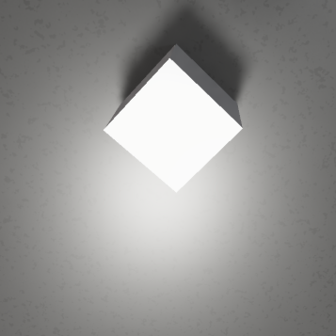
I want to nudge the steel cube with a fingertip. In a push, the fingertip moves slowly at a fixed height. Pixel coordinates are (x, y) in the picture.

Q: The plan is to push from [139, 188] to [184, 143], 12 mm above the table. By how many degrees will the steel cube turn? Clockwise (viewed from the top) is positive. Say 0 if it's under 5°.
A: -25
